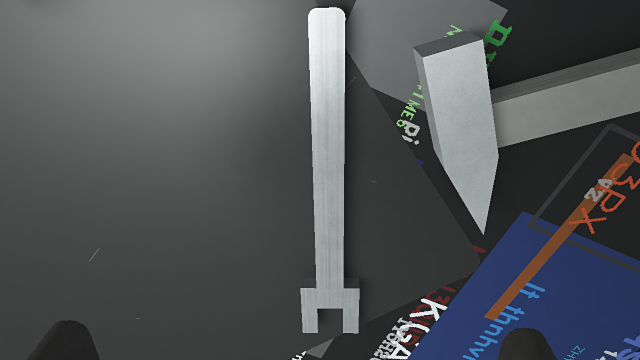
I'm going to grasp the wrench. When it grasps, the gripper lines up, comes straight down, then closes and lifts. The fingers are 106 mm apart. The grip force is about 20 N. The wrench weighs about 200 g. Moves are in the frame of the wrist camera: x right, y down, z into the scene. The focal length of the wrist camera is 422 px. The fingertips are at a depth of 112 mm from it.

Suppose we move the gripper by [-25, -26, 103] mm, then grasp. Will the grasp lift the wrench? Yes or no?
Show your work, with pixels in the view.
Open fingertips: [155, 214] and [362, 216]
Their height above the table: 4 mm
Way in: clear.
The fingers overlap it by 5 mm from their tips.
Width at the pads: 14 mm
Once gripped, the pads press on it head-on.
Weight: about 200 g
Center of mass: [329, 212], 3 mm horizontally from the middle of where it's gripped
The pads can hold that.
Answer: Yes
